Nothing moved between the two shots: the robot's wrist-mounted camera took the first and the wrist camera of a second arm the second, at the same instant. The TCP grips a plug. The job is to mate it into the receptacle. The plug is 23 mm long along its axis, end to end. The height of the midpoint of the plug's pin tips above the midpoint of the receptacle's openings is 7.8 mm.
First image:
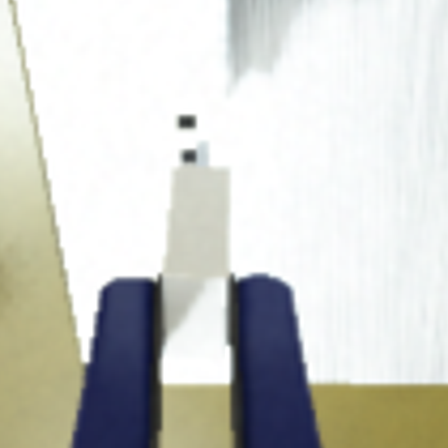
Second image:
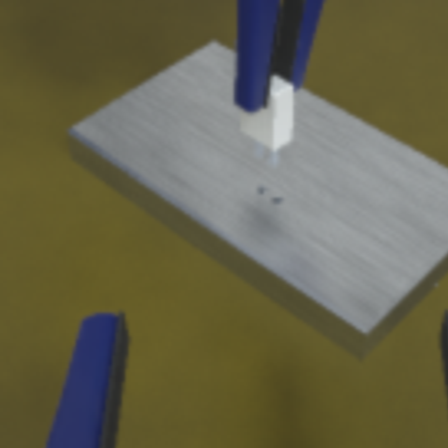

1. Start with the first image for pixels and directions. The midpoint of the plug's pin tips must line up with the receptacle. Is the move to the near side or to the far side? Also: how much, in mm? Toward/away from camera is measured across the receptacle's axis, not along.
3.7 mm to the far side
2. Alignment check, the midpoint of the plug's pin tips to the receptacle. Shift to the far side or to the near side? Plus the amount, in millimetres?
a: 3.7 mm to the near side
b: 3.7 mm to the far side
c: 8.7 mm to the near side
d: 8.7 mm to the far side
b
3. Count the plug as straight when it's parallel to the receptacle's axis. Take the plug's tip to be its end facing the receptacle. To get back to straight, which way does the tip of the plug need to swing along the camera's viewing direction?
Toward the camera
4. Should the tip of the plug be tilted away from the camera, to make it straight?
No
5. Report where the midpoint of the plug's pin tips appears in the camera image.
(204, 163)
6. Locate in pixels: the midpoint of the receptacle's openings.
(188, 140)
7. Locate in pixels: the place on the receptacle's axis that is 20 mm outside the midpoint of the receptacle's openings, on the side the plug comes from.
(174, 268)
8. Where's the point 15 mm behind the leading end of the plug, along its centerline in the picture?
(198, 259)
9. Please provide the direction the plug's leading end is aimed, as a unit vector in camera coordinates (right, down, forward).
[0.04, -0.60, 0.80]
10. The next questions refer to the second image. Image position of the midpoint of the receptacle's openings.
(269, 194)
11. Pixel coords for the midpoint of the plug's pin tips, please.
(266, 159)
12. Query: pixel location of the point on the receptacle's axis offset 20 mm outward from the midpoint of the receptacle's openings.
(271, 132)
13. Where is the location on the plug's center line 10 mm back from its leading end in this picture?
(266, 126)
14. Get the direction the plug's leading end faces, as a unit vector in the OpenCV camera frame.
[-0.02, 0.75, 0.67]
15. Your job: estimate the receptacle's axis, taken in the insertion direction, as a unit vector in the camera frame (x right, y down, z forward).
[-0.04, 0.71, 0.70]
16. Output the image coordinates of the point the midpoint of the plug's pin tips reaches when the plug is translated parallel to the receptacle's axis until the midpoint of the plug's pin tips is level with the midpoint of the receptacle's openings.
(265, 183)
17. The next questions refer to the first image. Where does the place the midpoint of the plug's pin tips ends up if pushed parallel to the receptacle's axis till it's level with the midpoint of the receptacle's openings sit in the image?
(208, 116)
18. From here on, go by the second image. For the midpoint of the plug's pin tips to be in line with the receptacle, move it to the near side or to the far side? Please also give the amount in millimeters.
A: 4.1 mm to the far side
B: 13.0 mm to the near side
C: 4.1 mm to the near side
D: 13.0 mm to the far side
C
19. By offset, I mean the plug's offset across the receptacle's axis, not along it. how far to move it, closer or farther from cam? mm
closer, 4.1 mm
